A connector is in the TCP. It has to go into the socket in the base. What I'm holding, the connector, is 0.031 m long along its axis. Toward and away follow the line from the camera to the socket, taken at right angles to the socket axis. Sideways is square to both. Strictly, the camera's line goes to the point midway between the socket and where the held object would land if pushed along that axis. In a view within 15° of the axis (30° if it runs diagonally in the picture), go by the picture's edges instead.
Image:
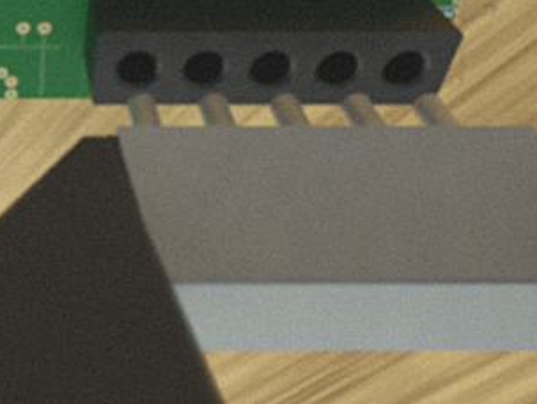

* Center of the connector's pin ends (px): (283, 105)
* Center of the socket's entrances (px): (271, 70)
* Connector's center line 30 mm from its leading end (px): (390, 313)
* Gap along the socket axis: 7.2 mm
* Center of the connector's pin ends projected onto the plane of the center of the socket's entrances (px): (266, 70)
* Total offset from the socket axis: 0.7 mm
